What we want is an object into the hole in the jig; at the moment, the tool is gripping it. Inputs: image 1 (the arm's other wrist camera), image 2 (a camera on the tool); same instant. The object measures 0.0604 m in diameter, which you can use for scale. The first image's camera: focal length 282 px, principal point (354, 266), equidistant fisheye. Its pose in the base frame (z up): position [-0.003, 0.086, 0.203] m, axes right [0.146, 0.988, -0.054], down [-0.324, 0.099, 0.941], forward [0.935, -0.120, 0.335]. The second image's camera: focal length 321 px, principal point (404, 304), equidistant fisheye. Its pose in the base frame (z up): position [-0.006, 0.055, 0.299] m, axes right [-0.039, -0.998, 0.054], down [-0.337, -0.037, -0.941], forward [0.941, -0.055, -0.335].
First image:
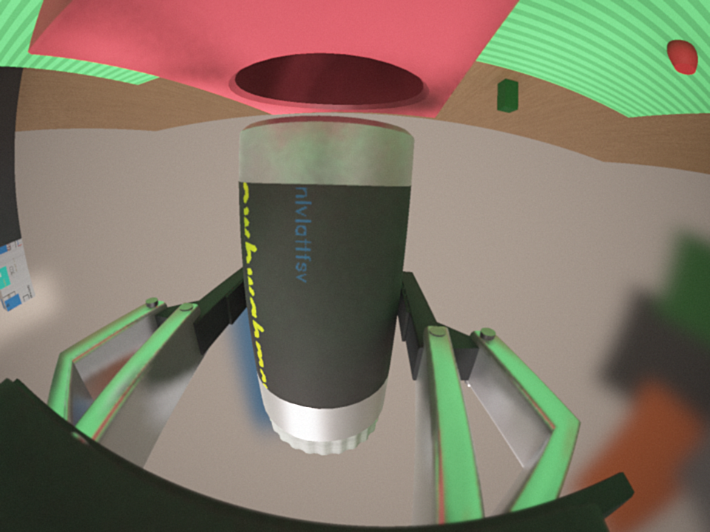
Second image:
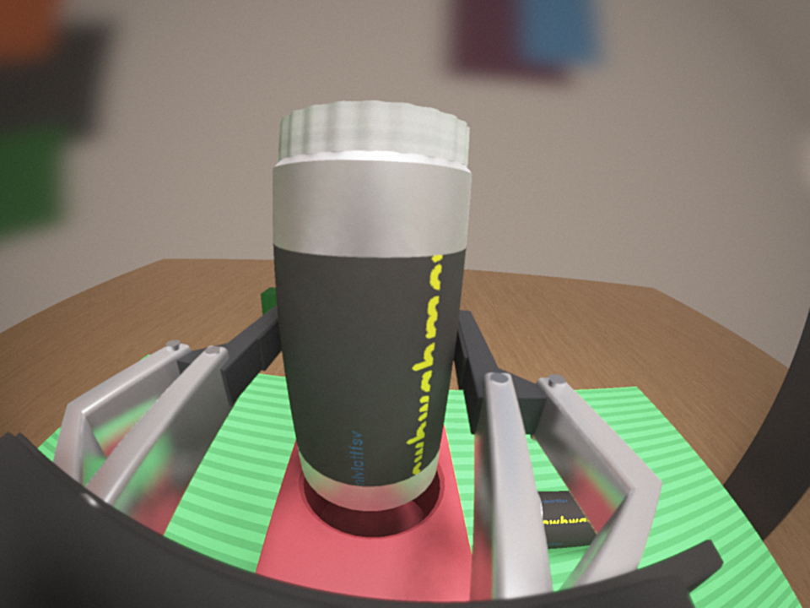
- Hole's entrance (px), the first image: (328, 90)
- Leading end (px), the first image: (327, 130)
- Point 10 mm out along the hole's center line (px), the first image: (327, 115)
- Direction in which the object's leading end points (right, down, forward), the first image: [0.05, -0.94, -0.33]
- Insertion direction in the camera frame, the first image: [0.05, -0.94, -0.33]
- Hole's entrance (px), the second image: (371, 477)
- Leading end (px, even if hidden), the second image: (369, 458)
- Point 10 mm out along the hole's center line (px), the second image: (371, 464)
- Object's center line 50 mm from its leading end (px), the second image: (368, 364)
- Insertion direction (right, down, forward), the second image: [-0.05, 0.94, 0.33]
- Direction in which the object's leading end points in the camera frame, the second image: [-0.05, 0.94, 0.33]
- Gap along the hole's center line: 15.6 mm
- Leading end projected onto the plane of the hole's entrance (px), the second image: (369, 480)
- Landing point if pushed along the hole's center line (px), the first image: (329, 88)
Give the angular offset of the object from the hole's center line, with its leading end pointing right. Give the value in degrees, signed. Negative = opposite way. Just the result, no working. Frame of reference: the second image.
0.2
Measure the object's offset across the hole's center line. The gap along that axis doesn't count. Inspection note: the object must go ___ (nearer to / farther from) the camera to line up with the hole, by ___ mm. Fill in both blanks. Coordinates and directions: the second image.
Farther from, 1.7 mm
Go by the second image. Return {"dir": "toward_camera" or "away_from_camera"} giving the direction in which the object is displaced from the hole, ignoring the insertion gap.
{"dir": "toward_camera"}
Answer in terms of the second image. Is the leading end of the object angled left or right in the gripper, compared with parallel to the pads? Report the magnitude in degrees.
Right, 0.2°
